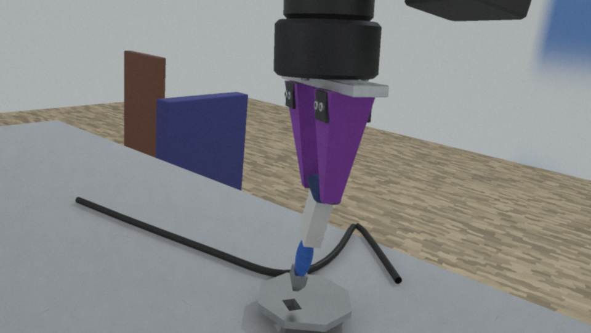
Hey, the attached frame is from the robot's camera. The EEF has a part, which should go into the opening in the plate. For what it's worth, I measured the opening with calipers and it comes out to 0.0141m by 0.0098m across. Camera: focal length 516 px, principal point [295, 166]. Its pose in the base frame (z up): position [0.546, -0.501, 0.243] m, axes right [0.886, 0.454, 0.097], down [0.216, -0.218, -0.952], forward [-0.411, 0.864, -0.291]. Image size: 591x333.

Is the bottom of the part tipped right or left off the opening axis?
left
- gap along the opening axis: 11.4 mm
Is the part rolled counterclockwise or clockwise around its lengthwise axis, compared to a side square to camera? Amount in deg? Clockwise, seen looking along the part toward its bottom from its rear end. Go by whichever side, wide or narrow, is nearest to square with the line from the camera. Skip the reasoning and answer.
18 degrees counterclockwise
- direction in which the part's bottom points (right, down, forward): [-0.23, 0.88, 0.41]
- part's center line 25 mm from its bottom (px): [303, 260]
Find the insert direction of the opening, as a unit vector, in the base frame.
[0.00, 0.00, -1.00]
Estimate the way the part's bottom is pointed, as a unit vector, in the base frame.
[-0.18, 0.06, -0.98]
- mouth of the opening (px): [291, 304]
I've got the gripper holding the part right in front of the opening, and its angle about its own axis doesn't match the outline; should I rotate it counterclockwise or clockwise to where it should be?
Rotate it 13° counterclockwise.
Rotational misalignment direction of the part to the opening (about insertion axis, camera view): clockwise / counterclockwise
clockwise
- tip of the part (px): [294, 288]
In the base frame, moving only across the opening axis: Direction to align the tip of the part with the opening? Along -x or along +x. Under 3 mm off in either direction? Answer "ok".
ok
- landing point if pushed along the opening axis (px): [293, 302]
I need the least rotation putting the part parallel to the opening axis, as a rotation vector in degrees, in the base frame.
[-3, -10, 0]
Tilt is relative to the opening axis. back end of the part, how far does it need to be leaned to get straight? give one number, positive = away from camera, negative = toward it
+7°
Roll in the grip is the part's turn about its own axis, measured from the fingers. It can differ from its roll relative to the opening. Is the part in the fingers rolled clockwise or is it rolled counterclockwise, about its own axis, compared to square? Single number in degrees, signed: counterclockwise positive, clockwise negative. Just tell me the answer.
-6
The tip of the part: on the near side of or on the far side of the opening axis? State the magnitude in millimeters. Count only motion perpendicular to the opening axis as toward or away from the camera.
3.1 mm to the far side
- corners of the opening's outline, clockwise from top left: [282, 300], [294, 298], [302, 309], [289, 311]
